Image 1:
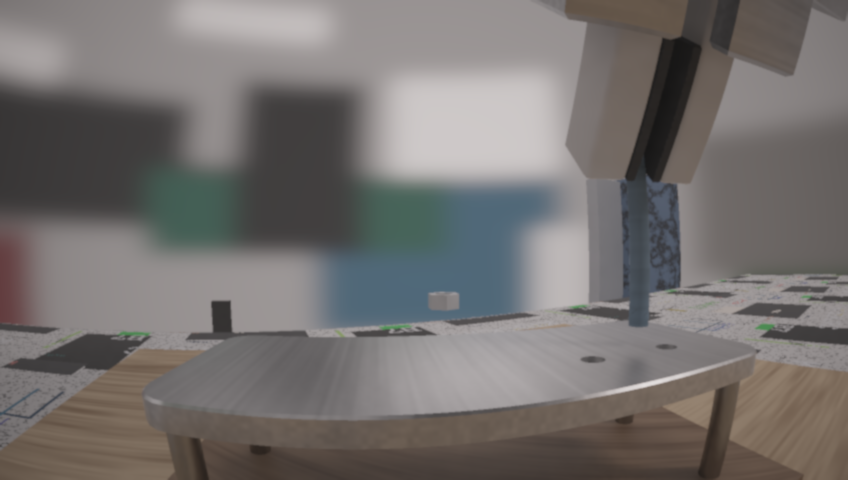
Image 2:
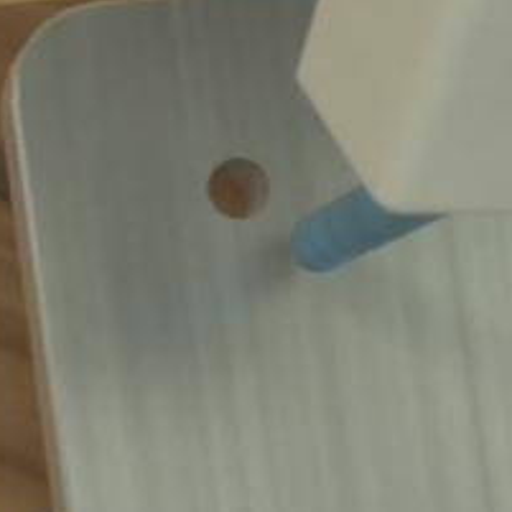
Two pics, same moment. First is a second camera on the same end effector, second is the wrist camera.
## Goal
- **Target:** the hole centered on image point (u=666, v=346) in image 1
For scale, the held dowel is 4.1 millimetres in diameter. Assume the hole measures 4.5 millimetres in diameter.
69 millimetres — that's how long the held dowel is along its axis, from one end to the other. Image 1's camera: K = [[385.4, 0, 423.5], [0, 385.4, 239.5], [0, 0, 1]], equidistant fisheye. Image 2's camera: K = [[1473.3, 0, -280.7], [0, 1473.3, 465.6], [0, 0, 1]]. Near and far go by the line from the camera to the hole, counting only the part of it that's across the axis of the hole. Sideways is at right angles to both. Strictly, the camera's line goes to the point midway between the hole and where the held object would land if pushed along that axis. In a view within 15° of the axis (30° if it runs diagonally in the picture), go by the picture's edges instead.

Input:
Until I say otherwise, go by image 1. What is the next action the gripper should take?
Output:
Move the held dowel 6.0 mm right and 1.7 mm to the near side. Then slide it straight in.
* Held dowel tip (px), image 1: [638, 325]
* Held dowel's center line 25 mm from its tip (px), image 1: [637, 196]
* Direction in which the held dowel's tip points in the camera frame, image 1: [0.01, 1.00, -0.04]
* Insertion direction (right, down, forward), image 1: [0.01, 1.00, -0.04]
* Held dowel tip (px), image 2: [317, 243]
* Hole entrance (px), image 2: [238, 188]
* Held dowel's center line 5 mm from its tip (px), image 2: [349, 226]
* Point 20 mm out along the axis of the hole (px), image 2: [363, 100]
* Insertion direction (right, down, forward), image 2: [-0.01, 0.07, 1.00]
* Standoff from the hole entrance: 3.7 mm
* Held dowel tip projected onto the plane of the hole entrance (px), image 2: [296, 254]
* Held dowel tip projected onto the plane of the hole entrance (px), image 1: [637, 344]
